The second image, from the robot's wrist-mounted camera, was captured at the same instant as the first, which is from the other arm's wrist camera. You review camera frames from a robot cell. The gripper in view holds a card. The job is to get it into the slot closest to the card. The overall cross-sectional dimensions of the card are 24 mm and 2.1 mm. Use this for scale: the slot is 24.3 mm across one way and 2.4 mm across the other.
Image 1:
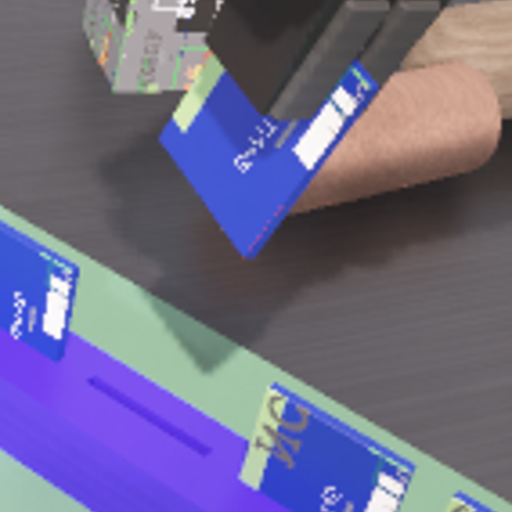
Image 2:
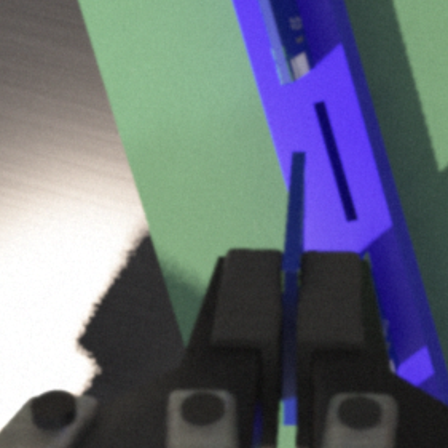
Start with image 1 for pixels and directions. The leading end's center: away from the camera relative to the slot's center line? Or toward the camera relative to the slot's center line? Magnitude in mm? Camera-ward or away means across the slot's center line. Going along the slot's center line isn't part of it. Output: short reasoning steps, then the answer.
Image 1: leading end at (205, 197), slot at (148, 415)
Image 2: leading end at (298, 220), slot at (335, 161)
Let g be the gap along the axis, d the offset away from image 1's camera, and s the offset to the right in image 1
s ≈ 0.6 mm
In image 1 it looks 32.6 mm out along the axis: 0.75 g + 0.66 d = 32.6
In image 2 it looks 10.6 mm out along the axis: 0.28 g - 0.94 d + 0.18 s = 10.6
Solving: g = 42.2 mm, d = 1.4 mm
=> Away, 1.4 mm
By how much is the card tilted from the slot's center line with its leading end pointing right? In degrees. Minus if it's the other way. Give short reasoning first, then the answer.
Leading end at (205, 197)
10 mm back along its center line: (239, 147)
If it were straight, that would be at (219, 138)
The difference has a component of 21.2 px right
At about 7.19 px/mm, that's 21.2 / 7.19 = 2.9 mm
Its back end leans asin(2.9 / 10) = 17° that way, so its leading end points left
=> -17
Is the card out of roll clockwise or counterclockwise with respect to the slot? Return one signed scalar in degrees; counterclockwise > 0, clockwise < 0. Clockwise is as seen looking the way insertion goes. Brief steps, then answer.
Across its leading end, its midline runs from (163, 138) to (248, 258)
Matched to the slot, that would run from (146, 143) to (265, 252)
So it's rolled about 19° clockwise
=> -19
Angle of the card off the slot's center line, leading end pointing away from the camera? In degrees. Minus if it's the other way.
3
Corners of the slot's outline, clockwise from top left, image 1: (85, 381), (94, 375), (213, 450), (205, 457)
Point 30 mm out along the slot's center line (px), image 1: (183, 269)
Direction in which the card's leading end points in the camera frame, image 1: [-0.38, 0.63, 0.68]
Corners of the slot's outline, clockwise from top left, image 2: (312, 103), (324, 100), (358, 220), (346, 222)
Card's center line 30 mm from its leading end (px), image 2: (290, 341)
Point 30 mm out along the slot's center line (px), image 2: (304, 202)
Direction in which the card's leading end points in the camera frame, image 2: [0.02, -0.41, 0.91]
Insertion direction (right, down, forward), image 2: [0.19, -0.17, 0.97]
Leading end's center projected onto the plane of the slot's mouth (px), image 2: (343, 159)
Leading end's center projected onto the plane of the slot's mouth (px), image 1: (153, 410)
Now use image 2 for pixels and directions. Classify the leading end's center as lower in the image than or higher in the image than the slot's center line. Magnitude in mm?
Higher, 0.6 mm
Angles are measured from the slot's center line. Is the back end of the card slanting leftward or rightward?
It slants rightward.
